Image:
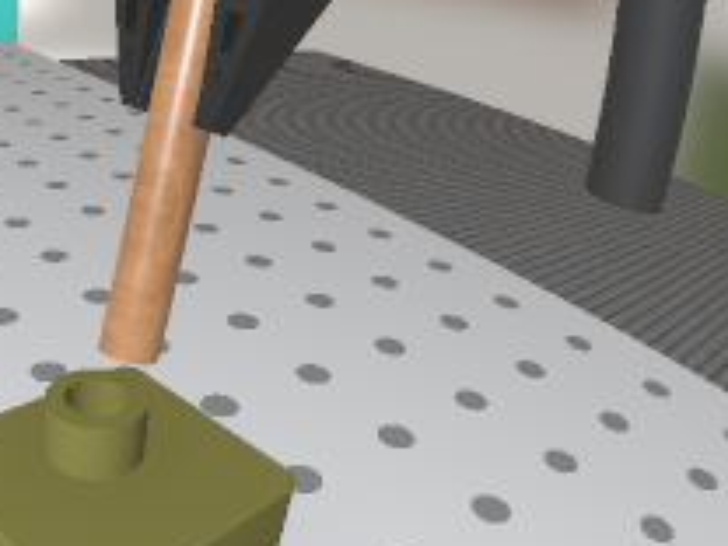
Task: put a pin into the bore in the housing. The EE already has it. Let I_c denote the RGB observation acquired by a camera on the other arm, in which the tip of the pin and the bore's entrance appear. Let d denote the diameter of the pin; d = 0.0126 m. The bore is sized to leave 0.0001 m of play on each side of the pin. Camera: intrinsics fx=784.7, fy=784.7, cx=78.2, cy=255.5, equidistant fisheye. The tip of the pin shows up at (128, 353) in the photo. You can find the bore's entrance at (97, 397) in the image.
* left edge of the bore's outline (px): (64, 395)
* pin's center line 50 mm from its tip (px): (182, 108)
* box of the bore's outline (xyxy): [64, 379, 129, 416]
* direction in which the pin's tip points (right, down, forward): [-0.20, 0.96, 0.19]
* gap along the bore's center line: 5 mm
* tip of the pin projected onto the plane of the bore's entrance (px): (126, 372)

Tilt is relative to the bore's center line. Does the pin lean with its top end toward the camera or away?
away

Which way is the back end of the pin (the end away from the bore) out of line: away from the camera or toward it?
Away from the camera

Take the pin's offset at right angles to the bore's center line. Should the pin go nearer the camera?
Yes

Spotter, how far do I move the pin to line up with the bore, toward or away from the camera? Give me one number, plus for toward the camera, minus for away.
+9 mm

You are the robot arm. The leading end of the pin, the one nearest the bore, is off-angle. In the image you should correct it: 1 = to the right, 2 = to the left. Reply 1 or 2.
1

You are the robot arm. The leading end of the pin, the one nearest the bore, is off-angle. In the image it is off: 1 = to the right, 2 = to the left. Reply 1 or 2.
2

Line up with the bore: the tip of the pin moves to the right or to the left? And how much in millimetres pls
left, 6 mm

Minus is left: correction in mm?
-6 mm
